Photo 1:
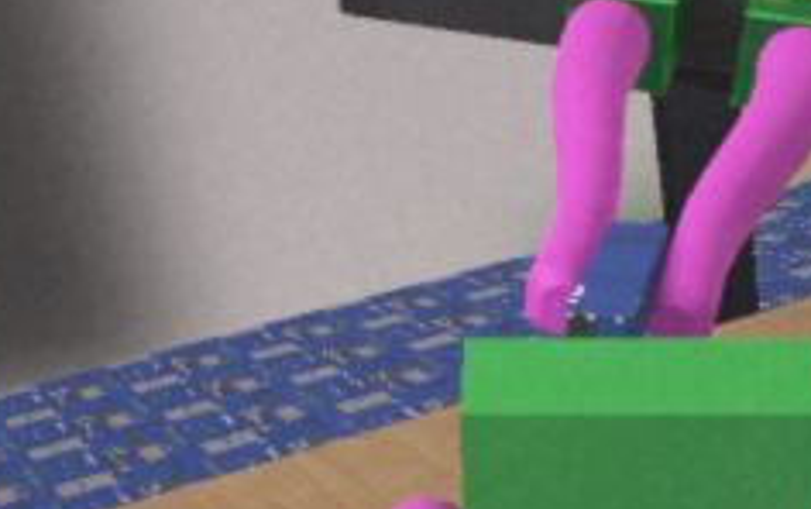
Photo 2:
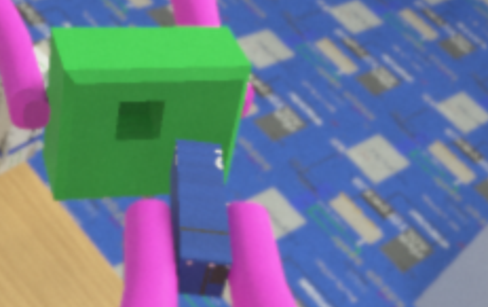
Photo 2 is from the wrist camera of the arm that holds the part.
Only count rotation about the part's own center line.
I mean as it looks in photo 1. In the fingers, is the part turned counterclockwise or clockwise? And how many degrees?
counterclockwise, 6°
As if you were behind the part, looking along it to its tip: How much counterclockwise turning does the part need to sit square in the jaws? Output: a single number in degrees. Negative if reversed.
6
